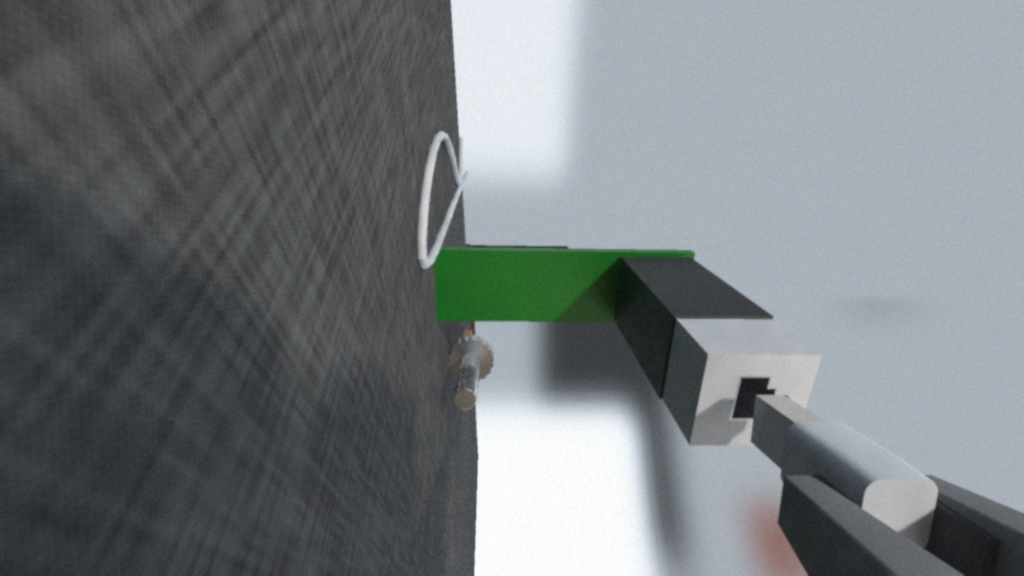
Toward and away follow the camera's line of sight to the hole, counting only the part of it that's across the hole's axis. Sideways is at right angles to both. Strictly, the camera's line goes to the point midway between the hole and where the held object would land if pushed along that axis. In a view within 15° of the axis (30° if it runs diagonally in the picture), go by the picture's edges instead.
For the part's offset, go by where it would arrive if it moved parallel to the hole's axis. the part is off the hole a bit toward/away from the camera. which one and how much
away, 0.8 mm
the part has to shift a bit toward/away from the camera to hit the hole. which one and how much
toward, 0.8 mm
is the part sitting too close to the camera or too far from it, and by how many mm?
too far from the camera, 0.8 mm
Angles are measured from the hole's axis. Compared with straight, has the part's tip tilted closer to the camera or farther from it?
Farther from the camera.
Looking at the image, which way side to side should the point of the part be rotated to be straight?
Right
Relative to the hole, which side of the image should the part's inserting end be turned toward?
Right
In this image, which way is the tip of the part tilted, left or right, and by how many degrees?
Left, 8 degrees
